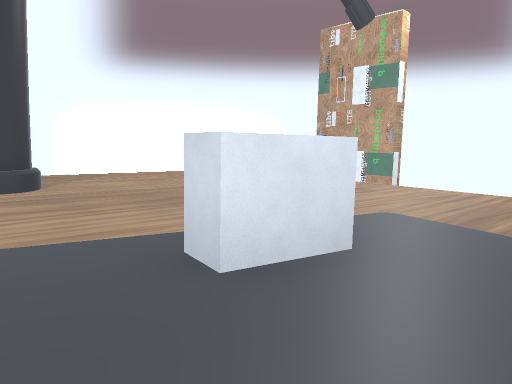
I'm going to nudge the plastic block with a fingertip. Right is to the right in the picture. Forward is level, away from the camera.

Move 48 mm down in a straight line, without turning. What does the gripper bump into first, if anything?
Nothing
